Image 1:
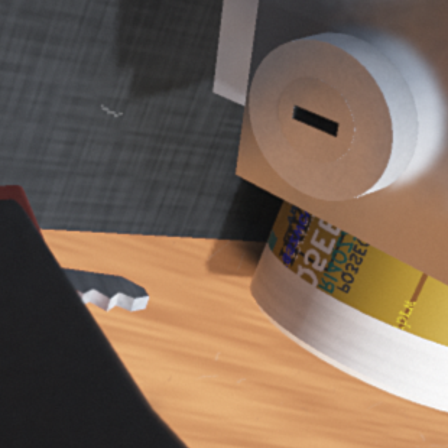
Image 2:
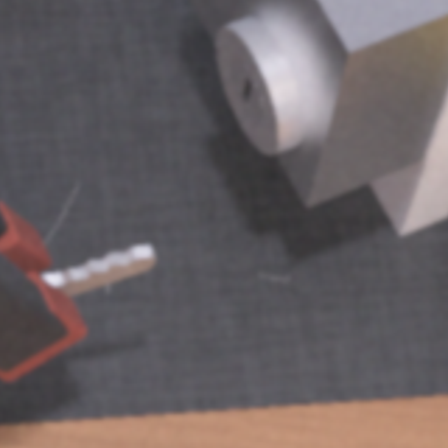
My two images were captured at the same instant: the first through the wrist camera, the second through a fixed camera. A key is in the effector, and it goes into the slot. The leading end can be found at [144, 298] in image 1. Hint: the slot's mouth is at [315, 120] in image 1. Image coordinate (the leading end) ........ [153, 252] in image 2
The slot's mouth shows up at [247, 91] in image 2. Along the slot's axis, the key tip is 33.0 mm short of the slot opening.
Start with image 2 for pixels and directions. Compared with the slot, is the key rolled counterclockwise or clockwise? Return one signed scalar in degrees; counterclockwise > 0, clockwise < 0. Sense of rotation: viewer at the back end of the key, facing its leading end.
1
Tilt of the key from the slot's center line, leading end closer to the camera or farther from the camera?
closer
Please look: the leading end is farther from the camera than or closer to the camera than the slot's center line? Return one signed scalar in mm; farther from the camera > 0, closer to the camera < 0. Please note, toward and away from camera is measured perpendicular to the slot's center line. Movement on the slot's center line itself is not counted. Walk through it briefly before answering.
Image 2: leading end at [153, 252], slot at [247, 91]
Image 1: leading end at [144, 298], slot at [315, 120]
Let g be the gap along the axis, d the offset away from image 2's camera, and s the offset downward in image 2
s ≈ 23.0 mm
In image 2 it looks 28.5 mm out along the axis: 0.95 g + 0.3 d - 0.01 s = 28.5
In image 1 it looks 19.7 mm across the axis (down is positive): -0.86 d + 0.51 s = 19.7
Solving: g = 33.2 mm, d = -9.3 mm
=> -9.3
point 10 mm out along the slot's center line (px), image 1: [270, 134]
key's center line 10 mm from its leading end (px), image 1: [86, 289]
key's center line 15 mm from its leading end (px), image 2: [82, 276]
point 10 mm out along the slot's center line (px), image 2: [203, 108]
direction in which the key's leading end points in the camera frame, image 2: [0.92, -0.32, -0.23]
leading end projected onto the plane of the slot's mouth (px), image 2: [302, 192]
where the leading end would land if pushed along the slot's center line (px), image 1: [291, 244]
